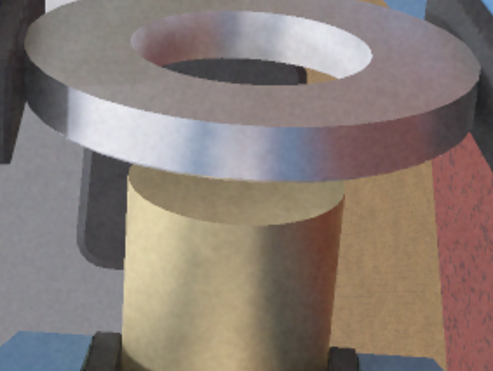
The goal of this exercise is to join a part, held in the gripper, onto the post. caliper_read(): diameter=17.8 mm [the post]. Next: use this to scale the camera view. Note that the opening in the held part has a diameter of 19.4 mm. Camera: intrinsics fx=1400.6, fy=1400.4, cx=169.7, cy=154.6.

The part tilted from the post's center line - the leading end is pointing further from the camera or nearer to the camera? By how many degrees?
0°
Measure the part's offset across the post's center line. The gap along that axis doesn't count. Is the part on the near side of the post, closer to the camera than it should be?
No
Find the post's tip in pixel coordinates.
(236, 179)
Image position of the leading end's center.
(247, 95)
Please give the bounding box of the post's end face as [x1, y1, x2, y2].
[129, 138, 345, 225]
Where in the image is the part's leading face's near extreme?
(241, 182)
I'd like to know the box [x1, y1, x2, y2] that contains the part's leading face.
[23, 29, 472, 184]
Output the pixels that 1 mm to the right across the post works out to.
12.2
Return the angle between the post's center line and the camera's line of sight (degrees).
67°
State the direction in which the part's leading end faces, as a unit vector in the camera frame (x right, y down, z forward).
[-0.05, 0.92, 0.38]
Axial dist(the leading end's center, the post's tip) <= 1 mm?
no
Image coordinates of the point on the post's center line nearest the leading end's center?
(242, 102)
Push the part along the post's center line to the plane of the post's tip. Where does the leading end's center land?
(241, 170)
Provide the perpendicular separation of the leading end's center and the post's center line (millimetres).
1.9 mm
